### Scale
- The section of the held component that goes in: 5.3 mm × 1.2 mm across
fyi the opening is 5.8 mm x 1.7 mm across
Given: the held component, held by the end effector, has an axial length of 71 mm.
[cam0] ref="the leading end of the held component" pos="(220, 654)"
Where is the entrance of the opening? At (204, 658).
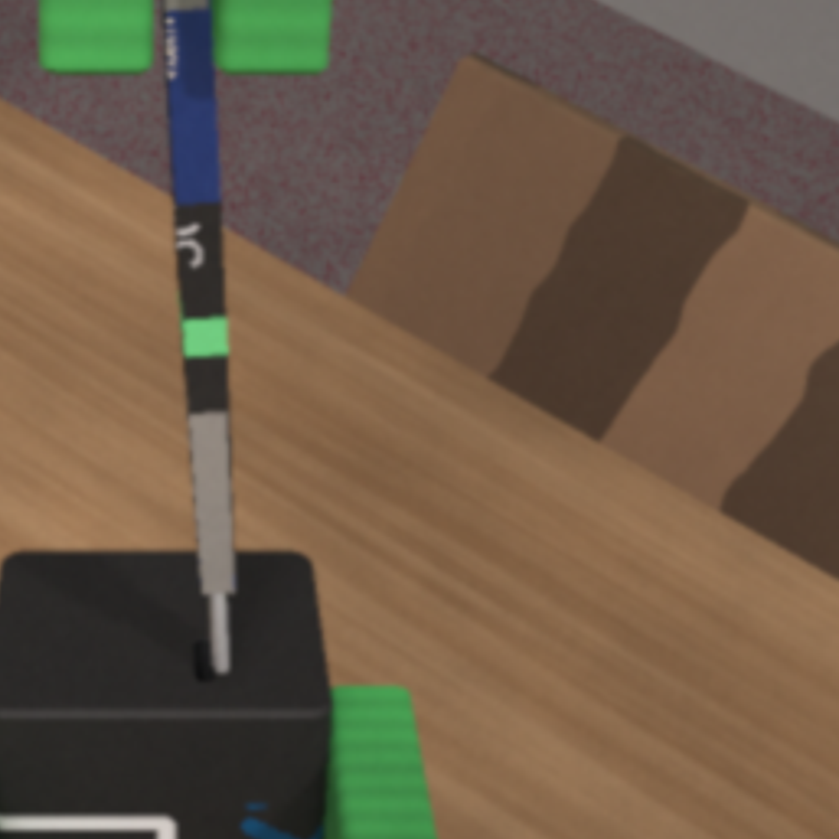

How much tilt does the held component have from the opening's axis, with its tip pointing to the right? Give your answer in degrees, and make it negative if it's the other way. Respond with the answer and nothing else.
4
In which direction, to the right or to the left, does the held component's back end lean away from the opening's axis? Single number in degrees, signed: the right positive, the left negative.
-4
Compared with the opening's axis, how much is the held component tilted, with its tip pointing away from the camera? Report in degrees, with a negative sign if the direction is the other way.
-2
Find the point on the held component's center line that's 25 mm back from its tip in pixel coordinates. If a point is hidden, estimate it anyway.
(205, 382)
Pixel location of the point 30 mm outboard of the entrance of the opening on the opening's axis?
(210, 334)
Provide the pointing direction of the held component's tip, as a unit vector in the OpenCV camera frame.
[0.06, 0.89, 0.45]
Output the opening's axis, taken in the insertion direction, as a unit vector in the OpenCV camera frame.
[0.00, 0.88, 0.48]
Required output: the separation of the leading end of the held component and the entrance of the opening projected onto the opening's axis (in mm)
1
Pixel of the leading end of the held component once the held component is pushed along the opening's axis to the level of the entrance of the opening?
(219, 663)
